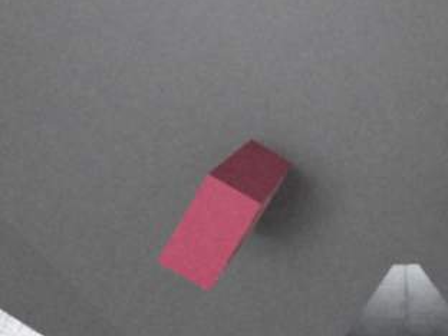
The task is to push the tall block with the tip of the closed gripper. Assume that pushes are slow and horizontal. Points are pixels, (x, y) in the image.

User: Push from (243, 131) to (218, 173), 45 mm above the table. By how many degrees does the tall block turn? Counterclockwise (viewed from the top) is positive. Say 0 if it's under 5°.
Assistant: 20
